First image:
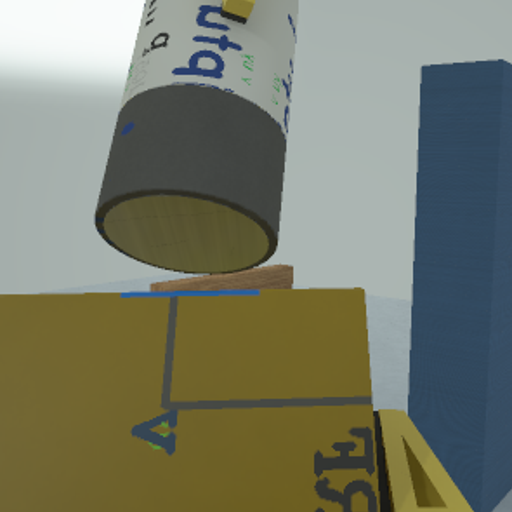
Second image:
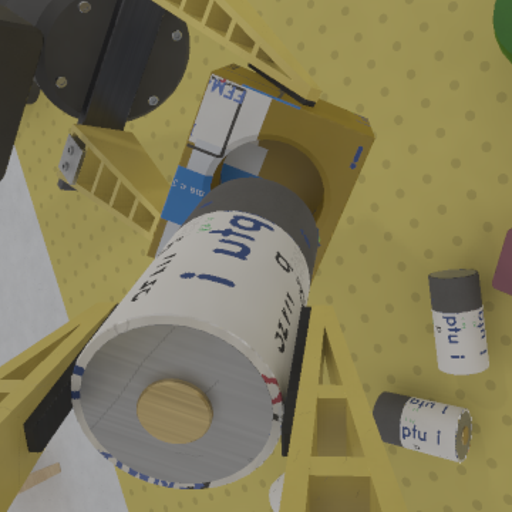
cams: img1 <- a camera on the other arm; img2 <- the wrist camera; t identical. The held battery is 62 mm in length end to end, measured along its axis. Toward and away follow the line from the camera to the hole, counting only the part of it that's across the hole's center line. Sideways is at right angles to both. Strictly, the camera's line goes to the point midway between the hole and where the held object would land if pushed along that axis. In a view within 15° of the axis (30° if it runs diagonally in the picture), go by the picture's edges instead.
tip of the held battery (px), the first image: (187, 238)
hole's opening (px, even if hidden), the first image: (158, 361)
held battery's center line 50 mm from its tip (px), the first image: (219, 34)
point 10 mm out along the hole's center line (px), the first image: (163, 305)
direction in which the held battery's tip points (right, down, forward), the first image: [-0.04, 0.89, -0.46]
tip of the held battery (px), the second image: (254, 237)
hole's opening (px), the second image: (266, 197)
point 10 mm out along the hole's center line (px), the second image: (262, 208)
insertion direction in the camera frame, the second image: [-0.01, -0.25, 0.97]
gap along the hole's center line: 23.7 mm
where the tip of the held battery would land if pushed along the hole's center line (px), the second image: (265, 207)
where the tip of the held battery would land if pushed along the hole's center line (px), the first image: (178, 363)

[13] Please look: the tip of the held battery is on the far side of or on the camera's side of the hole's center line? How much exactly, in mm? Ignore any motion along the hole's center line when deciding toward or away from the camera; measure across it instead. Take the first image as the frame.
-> far side, 0.3 mm

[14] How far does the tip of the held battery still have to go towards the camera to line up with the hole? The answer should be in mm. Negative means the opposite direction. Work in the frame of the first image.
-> 0.3

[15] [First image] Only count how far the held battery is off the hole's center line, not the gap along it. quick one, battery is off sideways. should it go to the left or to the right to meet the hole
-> to the left

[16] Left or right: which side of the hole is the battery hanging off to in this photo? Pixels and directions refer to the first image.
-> right

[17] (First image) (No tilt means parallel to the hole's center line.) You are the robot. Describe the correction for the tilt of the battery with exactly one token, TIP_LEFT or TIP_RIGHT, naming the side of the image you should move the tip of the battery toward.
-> TIP_RIGHT

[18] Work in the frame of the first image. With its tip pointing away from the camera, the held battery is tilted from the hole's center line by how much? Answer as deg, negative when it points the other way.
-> 3

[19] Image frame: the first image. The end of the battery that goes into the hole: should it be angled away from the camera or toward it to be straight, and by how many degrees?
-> Toward the camera, 3°

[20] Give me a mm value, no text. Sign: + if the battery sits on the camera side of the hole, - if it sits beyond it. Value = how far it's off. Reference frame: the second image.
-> -3.1

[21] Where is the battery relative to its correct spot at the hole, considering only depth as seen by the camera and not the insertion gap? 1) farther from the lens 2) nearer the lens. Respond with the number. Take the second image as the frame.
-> 1
